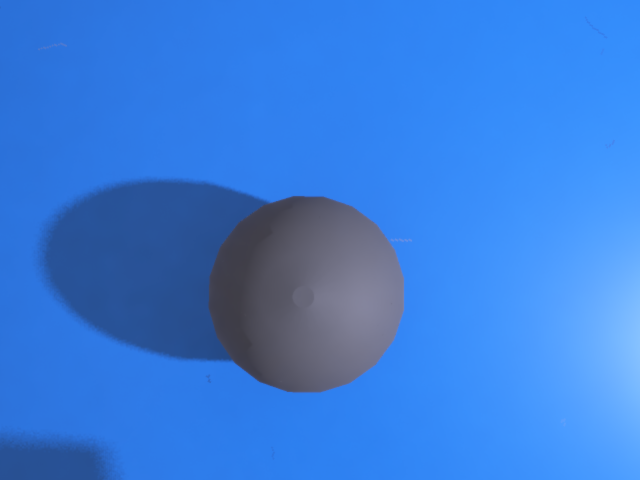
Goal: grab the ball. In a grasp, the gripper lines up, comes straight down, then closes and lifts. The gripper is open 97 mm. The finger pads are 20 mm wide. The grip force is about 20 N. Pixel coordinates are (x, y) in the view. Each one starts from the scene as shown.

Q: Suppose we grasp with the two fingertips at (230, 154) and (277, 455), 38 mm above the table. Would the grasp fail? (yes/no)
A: no

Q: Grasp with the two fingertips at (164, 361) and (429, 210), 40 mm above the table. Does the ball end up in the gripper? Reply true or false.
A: true

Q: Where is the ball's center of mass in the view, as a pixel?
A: (306, 292)

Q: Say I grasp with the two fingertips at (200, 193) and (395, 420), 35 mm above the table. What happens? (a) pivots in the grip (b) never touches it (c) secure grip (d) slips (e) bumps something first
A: c
